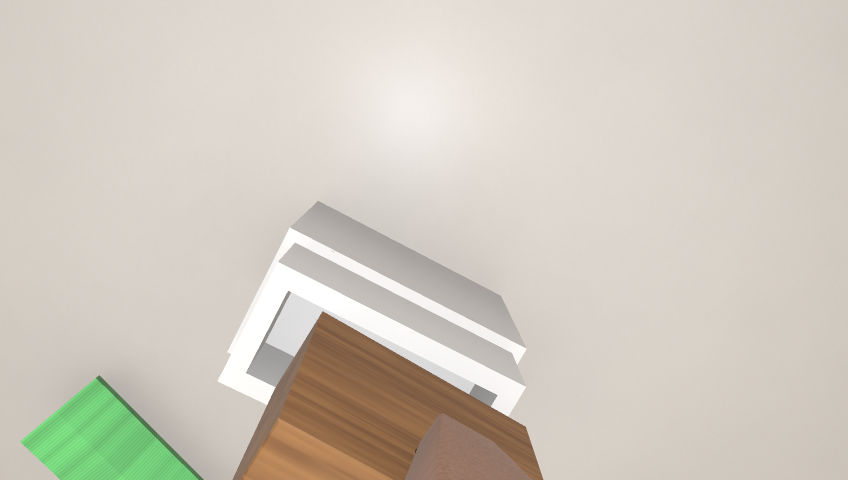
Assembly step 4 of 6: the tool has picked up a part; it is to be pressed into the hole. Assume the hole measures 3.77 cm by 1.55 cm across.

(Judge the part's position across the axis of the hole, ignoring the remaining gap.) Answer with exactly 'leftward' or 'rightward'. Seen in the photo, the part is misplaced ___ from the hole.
rightward
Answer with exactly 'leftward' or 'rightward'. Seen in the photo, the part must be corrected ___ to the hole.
leftward
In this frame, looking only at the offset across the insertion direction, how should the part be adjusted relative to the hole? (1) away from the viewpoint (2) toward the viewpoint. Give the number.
2
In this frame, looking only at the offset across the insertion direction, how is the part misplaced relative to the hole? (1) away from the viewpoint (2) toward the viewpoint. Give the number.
1
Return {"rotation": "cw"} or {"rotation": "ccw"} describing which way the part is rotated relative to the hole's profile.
{"rotation": "cw"}
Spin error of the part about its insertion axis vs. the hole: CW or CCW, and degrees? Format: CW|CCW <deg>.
CW 4
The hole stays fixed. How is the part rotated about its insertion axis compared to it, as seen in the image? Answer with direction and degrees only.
clockwise 4 degrees
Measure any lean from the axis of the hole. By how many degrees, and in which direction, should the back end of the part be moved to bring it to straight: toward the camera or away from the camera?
2°, toward the camera
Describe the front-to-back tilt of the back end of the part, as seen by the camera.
Leaning away from the camera
